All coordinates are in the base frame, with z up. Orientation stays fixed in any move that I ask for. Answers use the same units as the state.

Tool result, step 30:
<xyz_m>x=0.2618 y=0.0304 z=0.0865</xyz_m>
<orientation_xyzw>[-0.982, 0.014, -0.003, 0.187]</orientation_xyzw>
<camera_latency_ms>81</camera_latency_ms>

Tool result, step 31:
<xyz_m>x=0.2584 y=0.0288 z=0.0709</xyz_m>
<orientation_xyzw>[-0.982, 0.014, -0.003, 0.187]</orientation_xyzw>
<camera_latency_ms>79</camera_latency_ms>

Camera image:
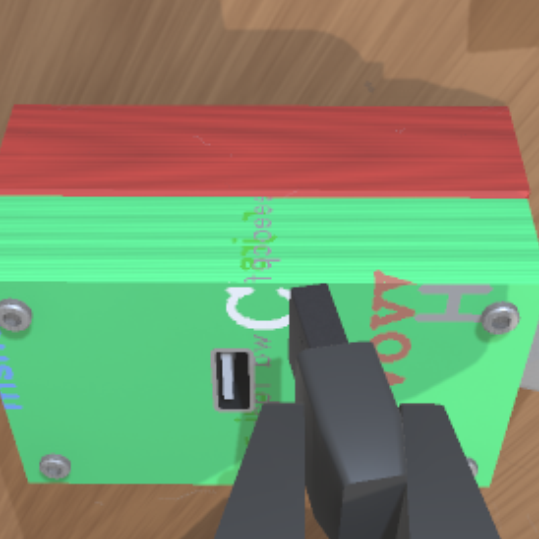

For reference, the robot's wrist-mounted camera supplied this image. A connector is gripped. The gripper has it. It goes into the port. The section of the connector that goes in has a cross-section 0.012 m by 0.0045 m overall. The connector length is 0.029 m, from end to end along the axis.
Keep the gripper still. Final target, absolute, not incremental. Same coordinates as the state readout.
x=0.2584 y=0.0288 z=0.0709

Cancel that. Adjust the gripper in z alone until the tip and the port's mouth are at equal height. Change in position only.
x=0.0000 y=0.0000 z=-0.0118

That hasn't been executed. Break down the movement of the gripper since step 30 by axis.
x=-0.0034 y=-0.0016 z=-0.0156

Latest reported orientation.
[-0.982, 0.014, -0.003, 0.187]
